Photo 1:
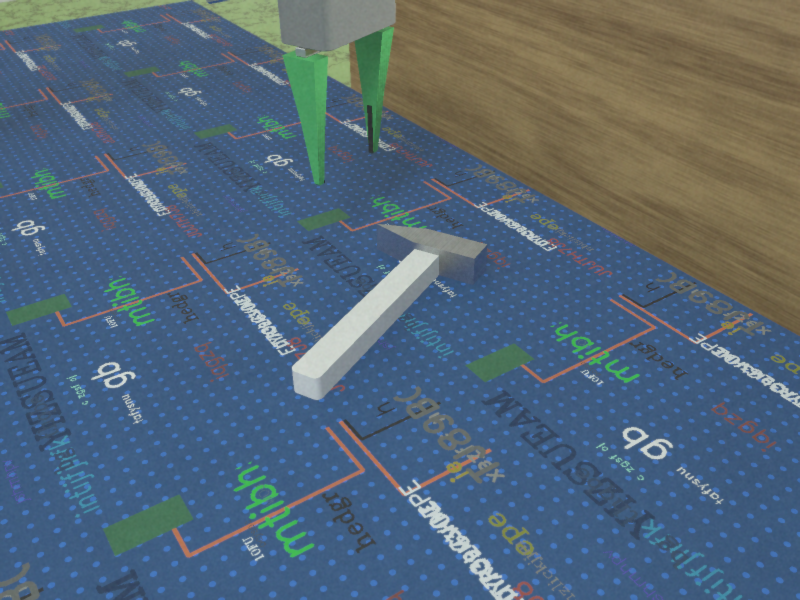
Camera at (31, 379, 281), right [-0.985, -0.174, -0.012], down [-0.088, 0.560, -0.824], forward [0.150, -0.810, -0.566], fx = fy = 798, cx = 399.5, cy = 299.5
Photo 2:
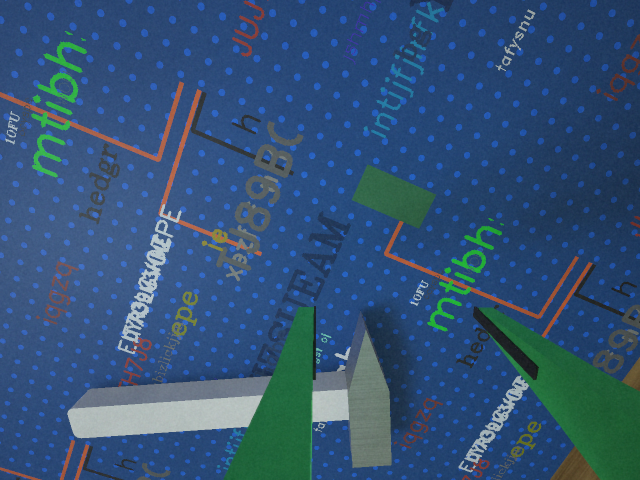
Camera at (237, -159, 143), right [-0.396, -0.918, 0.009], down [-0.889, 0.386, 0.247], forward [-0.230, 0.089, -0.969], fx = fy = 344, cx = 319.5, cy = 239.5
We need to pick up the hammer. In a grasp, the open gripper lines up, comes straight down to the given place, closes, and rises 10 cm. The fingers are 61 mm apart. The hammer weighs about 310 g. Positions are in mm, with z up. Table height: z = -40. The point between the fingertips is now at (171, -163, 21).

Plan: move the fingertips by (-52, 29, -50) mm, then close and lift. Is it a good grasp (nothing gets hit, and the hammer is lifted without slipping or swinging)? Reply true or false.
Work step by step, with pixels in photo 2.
Open fingertips: (306, 366) and (413, 366)
Their height above the table: 10 mm
Way in: clear.
The fingers overlap it by 12 mm from their tips.
Width at the pads: 18 mm
Once gripped, the pads press on it about 15° from head-on.
Weight: about 310 g
Center of mass: (350, 401), 25 mm horizontally from the middle of where it's gripped
The pads can hold that.
Answer: true

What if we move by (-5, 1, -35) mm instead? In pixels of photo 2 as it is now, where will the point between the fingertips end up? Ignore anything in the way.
(380, 289)
